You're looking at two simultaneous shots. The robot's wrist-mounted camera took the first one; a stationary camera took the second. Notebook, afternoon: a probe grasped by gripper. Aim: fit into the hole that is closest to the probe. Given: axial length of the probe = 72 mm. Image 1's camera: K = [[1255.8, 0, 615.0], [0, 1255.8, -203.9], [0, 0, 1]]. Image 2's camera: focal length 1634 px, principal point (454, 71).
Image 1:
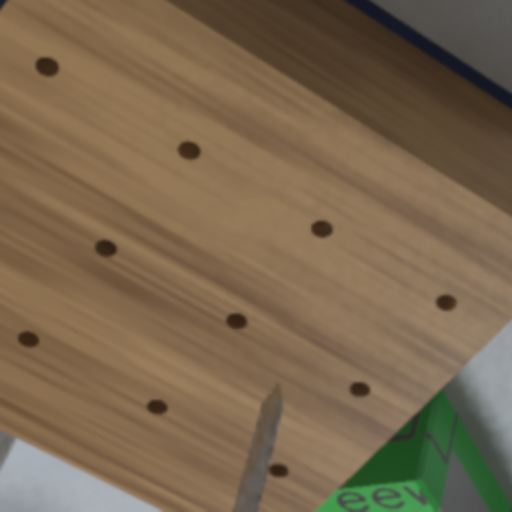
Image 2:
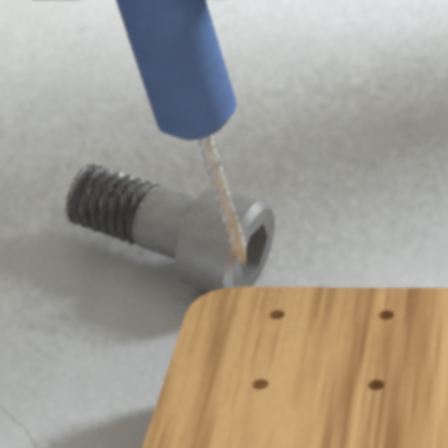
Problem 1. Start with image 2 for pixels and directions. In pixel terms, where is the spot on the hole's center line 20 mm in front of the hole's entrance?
(248, 272)
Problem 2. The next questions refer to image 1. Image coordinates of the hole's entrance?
(321, 229)
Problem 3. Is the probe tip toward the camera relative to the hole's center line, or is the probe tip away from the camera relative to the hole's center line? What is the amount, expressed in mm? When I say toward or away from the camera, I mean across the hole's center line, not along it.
0.4 mm toward
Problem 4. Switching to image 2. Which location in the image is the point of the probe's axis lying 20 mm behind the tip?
(207, 148)
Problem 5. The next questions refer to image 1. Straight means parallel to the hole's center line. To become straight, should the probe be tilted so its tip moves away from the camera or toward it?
It should be tilted so its tip moves toward the camera.
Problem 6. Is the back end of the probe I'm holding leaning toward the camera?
Yes.
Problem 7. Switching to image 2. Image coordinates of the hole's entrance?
(260, 384)
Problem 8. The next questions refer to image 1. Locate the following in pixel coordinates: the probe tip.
(278, 384)
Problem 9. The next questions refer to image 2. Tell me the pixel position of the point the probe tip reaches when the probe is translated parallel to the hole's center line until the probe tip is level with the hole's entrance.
(257, 385)
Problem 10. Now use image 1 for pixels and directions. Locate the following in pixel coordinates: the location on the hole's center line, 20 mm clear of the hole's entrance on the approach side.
(281, 374)
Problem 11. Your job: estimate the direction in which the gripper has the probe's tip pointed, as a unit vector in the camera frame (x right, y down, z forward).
[-0.08, -0.24, 0.97]
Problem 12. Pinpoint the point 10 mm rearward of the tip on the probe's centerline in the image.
(257, 463)
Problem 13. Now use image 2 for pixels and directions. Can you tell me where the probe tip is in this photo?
(244, 264)
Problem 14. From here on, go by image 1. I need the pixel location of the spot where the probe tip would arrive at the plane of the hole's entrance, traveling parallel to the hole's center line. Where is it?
(322, 226)
